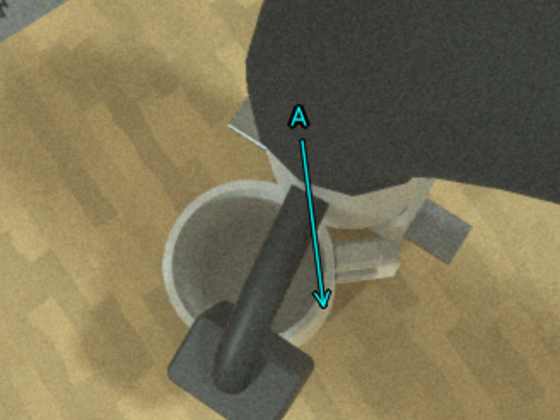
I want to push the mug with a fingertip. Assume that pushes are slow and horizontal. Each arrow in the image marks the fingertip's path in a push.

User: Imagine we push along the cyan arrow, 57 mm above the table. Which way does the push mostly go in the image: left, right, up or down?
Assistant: down

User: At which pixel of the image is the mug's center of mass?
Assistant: (272, 275)

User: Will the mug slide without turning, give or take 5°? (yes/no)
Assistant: no
